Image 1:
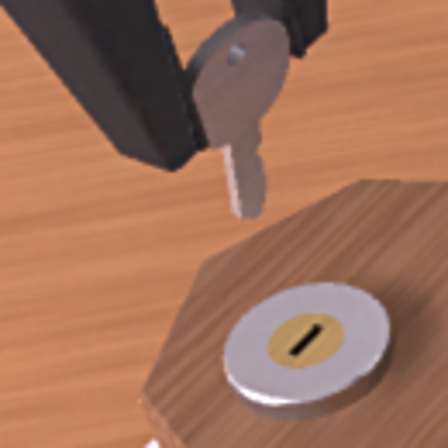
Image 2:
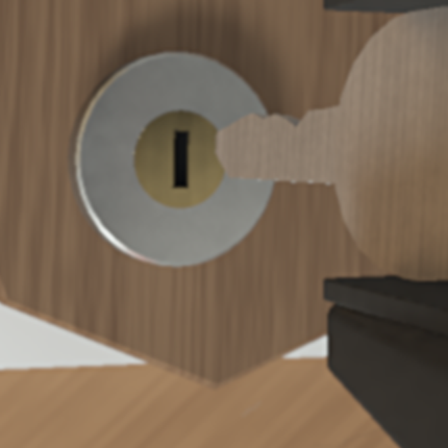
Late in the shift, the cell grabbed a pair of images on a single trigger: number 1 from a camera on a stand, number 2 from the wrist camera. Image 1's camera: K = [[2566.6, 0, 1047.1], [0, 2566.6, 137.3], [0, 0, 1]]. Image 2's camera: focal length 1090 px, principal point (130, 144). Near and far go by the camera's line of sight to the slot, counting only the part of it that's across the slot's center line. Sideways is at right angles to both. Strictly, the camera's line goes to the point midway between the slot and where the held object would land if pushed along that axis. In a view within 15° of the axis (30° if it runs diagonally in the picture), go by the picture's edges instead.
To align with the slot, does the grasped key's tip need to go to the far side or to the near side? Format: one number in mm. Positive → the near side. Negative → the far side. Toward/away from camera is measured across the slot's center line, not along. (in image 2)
-5

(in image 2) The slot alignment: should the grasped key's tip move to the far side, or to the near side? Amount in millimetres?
Far side, 5 mm

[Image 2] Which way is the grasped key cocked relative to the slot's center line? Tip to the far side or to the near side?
Near side

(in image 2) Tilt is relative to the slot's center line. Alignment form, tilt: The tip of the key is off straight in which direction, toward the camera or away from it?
The tip is off straight by 11° toward the camera.

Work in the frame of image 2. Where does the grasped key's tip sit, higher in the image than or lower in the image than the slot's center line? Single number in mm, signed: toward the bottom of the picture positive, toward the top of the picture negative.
-2

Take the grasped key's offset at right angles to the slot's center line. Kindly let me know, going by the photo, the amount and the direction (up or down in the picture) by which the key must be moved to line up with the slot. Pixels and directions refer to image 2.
Down, 2 mm

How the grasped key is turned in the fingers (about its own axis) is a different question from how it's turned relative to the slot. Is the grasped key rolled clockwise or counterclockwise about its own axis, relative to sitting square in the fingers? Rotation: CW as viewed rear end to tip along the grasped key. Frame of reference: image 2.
Clockwise
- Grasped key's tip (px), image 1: (254, 213)
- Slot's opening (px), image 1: (306, 340)
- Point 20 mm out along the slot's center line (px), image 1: (279, 261)
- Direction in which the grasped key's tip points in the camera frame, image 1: [-0.12, 0.68, 0.73]
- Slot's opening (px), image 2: (180, 159)
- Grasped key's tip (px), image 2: (223, 143)
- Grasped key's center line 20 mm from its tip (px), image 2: (335, 143)
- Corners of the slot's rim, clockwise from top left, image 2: (173, 130), (189, 130), (187, 188), (172, 188)
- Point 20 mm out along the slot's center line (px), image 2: (236, 161)
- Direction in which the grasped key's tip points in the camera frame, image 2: [-0.46, 0.00, 0.89]
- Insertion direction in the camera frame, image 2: [-0.29, 0.00, 0.96]
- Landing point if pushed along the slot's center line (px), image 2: (147, 143)
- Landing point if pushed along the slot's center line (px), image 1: (292, 324)
